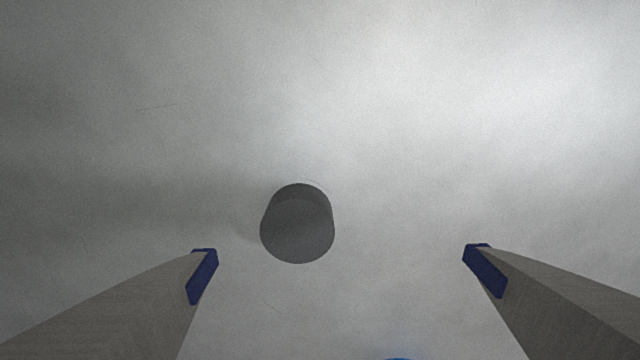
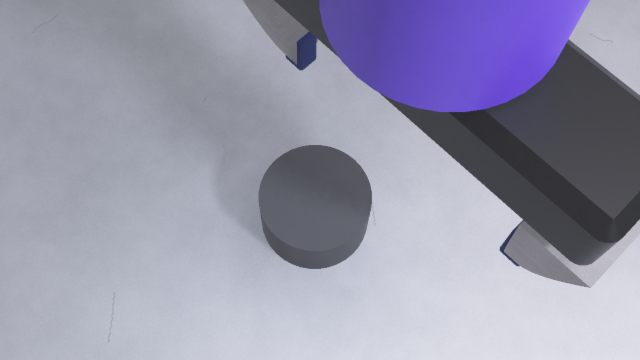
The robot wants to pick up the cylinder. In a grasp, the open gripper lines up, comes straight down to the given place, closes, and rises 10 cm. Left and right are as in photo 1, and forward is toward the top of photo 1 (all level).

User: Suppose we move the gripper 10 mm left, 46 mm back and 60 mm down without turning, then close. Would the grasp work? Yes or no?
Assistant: No

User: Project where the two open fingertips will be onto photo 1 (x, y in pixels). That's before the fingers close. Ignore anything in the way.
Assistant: [246, 254] and [386, 251]

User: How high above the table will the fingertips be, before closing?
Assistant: 19 mm

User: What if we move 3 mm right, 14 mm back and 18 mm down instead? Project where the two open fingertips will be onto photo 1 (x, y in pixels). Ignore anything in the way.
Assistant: [242, 254] and [441, 251]

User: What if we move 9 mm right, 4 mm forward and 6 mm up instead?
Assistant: [234, 258] and [496, 253]
